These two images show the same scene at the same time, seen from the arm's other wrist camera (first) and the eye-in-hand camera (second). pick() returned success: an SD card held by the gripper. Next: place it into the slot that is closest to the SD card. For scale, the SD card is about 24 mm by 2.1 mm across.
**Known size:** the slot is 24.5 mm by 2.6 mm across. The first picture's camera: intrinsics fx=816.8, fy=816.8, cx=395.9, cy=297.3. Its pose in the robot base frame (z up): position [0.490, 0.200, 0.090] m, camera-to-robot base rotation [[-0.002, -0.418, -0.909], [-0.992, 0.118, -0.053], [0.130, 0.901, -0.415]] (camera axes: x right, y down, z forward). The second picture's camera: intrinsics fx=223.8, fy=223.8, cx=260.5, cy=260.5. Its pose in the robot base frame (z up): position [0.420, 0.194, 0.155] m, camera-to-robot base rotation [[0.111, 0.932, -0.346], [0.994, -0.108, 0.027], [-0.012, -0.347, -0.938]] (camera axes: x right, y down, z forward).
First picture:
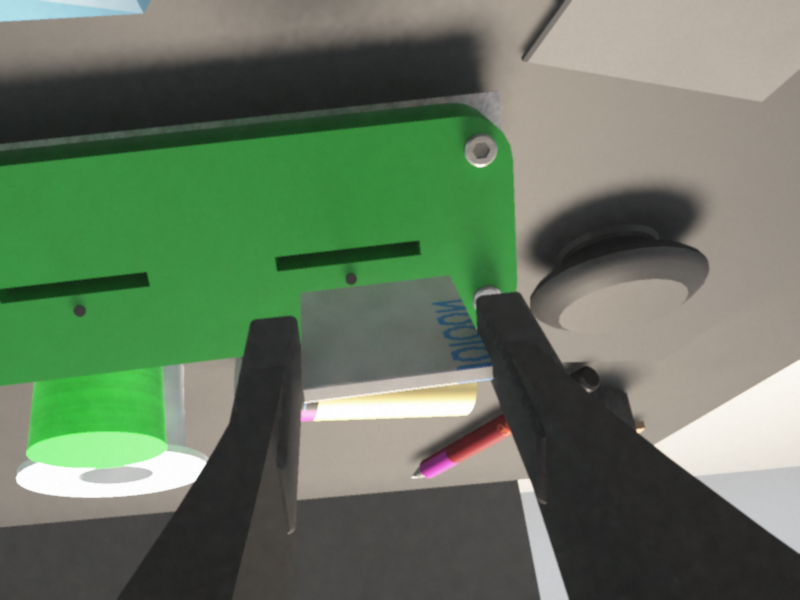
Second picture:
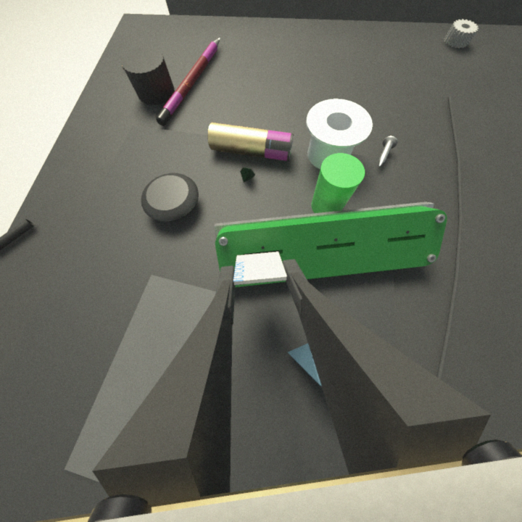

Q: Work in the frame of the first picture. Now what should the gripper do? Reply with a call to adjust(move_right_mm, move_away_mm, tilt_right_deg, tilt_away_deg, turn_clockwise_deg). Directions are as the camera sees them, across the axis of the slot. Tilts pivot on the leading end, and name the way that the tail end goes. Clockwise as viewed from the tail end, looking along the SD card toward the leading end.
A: adjust(-3.6, -3.0, -1, 0, -1)

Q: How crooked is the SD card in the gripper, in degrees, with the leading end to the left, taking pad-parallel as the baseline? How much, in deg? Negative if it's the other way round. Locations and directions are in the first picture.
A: 2
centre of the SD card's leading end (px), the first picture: (375, 289)
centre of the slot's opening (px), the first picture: (348, 255)
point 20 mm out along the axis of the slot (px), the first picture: (353, 301)
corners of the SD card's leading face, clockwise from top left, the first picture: (300, 292), (449, 274), (450, 286), (301, 304)
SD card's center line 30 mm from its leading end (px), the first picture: (397, 376)
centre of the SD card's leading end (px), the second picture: (257, 255)
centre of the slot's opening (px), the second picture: (263, 253)
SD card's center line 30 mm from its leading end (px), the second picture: (260, 278)
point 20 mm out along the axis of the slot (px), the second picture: (266, 266)
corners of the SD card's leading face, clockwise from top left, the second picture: (237, 255), (278, 251), (278, 255), (237, 258)
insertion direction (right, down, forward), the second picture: [-0.07, -0.38, 0.92]
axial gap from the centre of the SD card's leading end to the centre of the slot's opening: 9 mm
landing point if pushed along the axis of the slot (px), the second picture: (257, 250)
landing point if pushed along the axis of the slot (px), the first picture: (372, 269)
